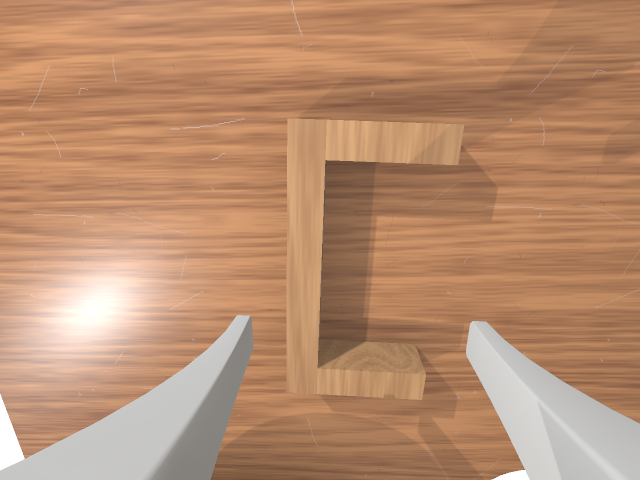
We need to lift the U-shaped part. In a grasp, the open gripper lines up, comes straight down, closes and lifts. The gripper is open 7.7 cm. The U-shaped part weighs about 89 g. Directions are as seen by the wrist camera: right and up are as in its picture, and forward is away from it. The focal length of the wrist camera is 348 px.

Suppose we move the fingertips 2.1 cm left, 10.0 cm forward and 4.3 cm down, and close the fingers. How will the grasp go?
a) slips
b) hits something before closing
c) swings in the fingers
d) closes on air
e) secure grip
b
